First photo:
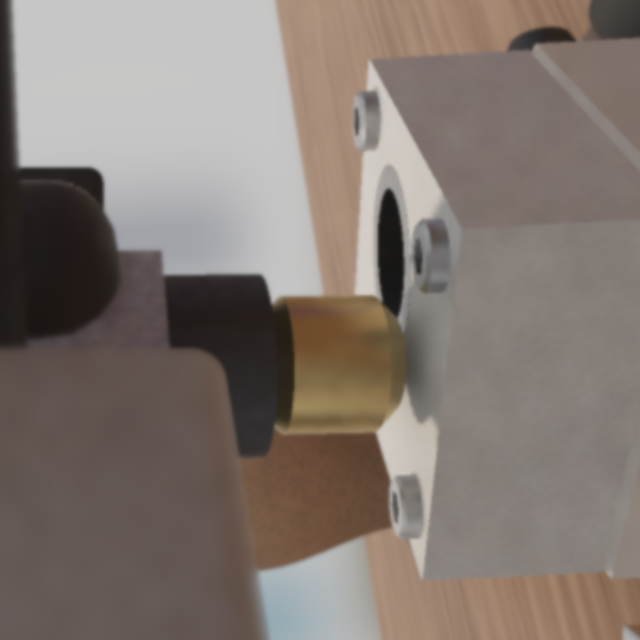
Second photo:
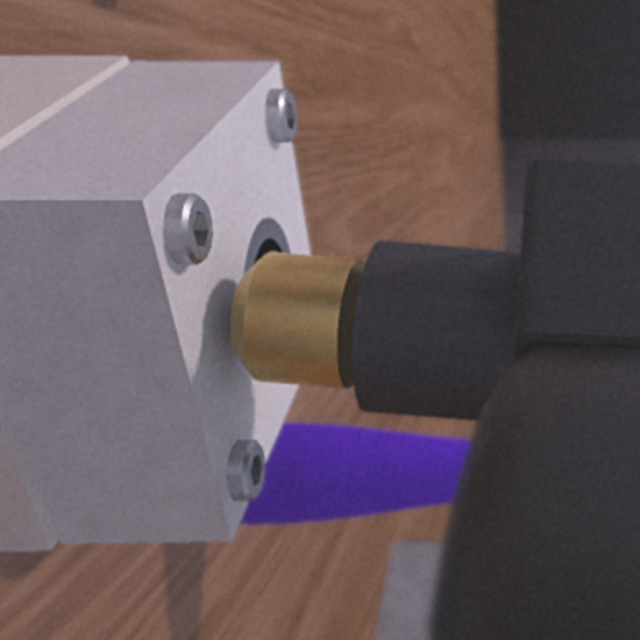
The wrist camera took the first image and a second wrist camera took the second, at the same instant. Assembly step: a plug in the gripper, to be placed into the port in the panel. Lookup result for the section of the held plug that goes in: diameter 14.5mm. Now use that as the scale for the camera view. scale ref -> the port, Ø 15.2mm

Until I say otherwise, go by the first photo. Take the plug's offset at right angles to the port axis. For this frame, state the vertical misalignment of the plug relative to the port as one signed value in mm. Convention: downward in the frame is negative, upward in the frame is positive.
-11.6 mm
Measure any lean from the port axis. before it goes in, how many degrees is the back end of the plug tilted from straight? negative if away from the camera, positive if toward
+4.8°
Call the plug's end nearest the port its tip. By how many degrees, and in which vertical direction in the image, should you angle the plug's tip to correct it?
2.0° up
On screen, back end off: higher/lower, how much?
Higher, 2.0°
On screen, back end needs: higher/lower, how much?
Lower, 2.0°
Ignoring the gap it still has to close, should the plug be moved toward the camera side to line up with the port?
No
